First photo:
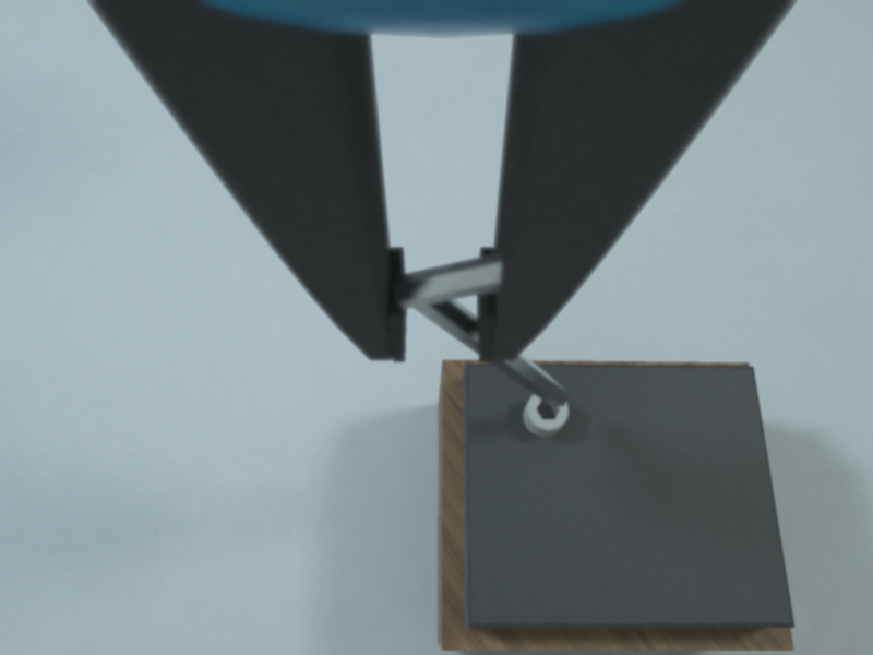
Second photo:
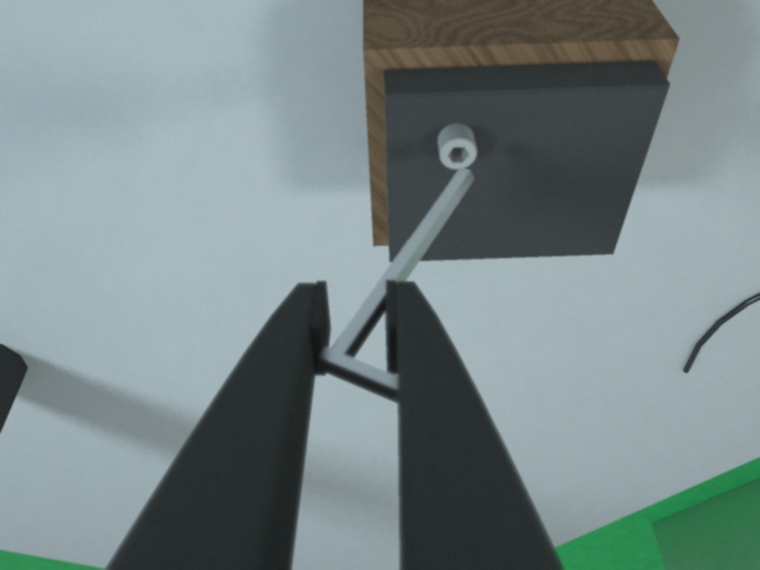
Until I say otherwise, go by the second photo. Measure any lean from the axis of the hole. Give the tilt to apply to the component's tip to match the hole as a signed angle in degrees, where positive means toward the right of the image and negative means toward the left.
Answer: -28°
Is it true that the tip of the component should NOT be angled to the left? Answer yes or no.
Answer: no
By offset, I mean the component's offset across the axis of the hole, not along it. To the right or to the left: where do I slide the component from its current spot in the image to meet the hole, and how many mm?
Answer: To the left, 0.9 mm
